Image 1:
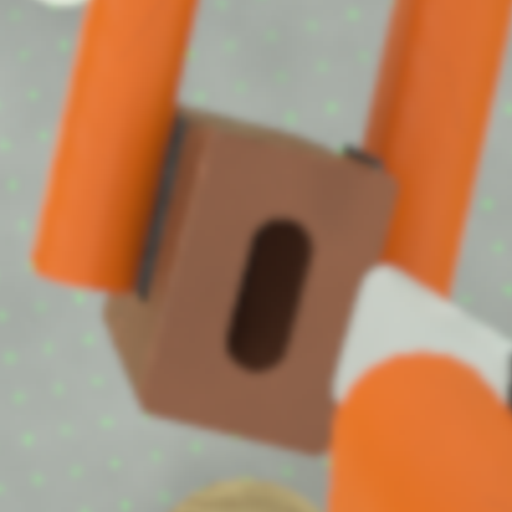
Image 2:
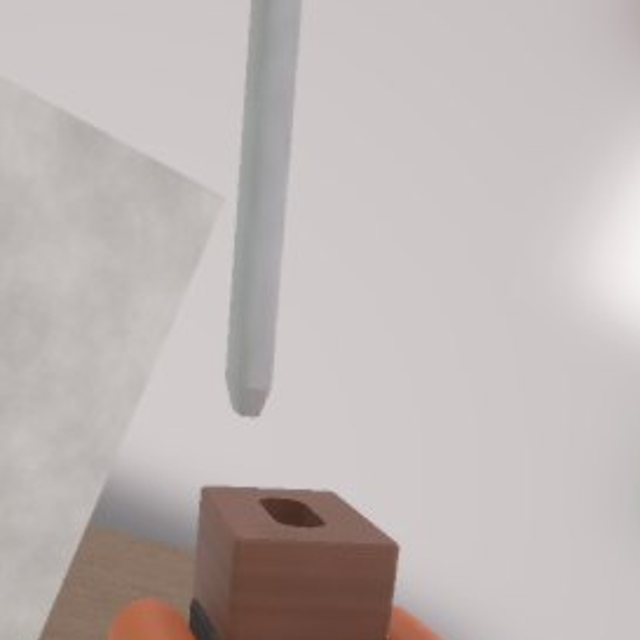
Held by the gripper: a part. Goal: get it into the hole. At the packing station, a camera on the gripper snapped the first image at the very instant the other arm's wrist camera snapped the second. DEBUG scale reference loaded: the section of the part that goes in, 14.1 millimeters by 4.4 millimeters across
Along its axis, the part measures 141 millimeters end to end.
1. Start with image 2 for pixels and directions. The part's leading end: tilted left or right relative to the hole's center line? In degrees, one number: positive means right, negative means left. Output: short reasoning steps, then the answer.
Leading end at (245,412)
30 mm back along its center line: (262,177)
If it were straight, that would be at (265,177)
The difference has a component of 3.2 px left
At about 7.99 px/mm, that's 3.2 / 7.99 = 0.4 mm
Its tail end leans asin(0.4 / 30) = 1° that way, so its leading end points right
Final answer: 1
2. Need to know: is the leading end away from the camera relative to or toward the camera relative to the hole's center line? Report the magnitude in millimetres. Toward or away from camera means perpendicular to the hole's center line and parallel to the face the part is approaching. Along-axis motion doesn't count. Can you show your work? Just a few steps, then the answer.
Leading end at (245,412), hole at (290,511)
Gap along the axis ≈ 13.4 mm
Pushed straight in, it lands at (236,509)
Its miss has a component of 3.0 px toward the camera
Scale that way ≈ 1.67 px/mm
Offset = 3.0 / 1.67 = 1.8 mm
Final answer: toward, 1.8 mm
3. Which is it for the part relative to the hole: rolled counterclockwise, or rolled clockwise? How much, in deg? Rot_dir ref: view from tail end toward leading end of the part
clockwise, 1°
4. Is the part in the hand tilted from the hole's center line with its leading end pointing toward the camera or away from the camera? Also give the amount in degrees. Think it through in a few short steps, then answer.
If it were straight, the part would be seen about 82° from end-on
It's seen about 82° from end-on
Its tail end leans 82 - 82 = 0°
Final answer: 0°
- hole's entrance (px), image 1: (269,295)
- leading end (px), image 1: (362,332)
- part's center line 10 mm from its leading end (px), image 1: (383,349)
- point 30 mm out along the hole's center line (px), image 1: (316,342)
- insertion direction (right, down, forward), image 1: [-0.10, -0.03, 0.99]
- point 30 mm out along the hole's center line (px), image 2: (313,287)
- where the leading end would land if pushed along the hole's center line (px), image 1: (338,311)
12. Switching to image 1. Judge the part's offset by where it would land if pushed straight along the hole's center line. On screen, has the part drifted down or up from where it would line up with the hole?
Down
